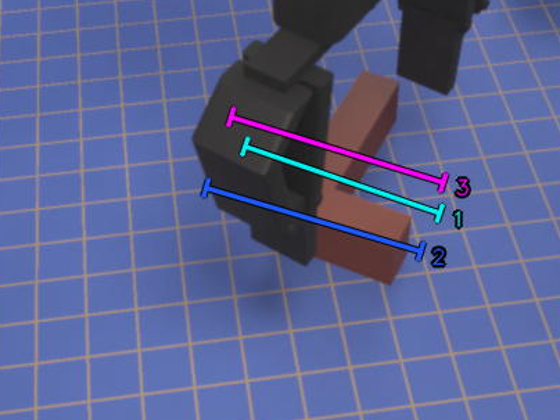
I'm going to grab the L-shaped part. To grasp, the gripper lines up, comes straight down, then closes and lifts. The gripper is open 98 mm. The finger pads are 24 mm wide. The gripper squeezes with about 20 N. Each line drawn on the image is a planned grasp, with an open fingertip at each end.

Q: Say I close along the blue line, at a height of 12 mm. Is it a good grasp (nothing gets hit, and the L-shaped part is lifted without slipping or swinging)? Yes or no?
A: Yes
